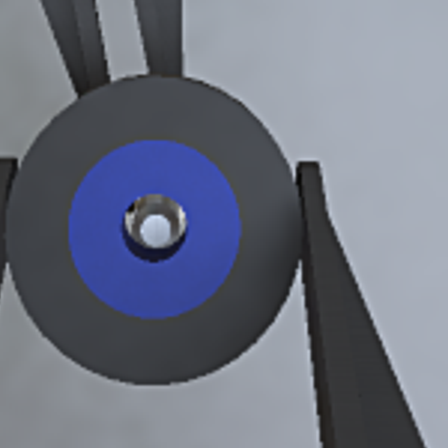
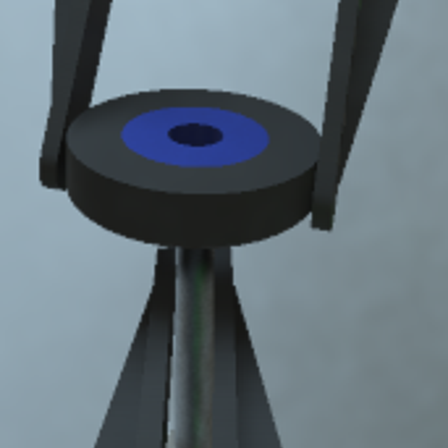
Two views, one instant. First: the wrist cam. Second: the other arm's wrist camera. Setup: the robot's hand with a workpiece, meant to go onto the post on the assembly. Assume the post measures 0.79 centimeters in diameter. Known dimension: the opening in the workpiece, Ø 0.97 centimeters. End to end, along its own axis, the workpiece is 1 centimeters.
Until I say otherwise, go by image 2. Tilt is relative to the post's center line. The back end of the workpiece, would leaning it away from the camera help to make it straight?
No
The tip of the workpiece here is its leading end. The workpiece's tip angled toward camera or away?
toward
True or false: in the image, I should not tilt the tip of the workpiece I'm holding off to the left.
True
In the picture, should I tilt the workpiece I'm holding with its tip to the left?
No
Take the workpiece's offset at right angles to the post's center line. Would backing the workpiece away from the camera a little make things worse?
No
